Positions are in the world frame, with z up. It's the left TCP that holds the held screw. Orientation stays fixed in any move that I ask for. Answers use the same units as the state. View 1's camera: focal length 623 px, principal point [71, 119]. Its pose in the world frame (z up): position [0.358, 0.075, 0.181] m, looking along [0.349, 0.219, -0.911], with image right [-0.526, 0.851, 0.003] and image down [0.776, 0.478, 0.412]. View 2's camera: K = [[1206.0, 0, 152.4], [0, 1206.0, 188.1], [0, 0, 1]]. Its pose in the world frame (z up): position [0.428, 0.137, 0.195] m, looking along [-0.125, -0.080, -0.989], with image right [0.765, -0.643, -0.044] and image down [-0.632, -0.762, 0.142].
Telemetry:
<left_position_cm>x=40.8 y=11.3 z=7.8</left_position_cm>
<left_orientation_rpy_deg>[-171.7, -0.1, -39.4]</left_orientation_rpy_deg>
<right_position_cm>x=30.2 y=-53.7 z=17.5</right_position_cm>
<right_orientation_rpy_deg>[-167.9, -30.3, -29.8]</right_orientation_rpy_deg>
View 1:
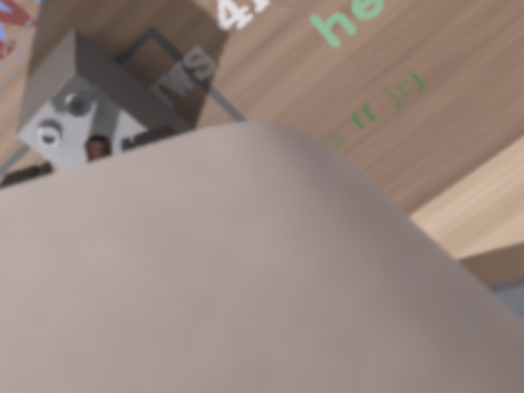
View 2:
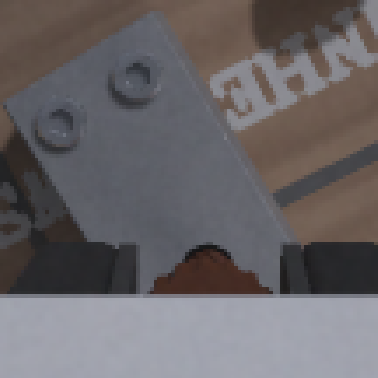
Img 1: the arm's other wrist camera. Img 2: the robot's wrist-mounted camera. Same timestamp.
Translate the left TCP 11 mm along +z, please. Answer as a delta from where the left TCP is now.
x=0.0 y=0.0 z=1.1
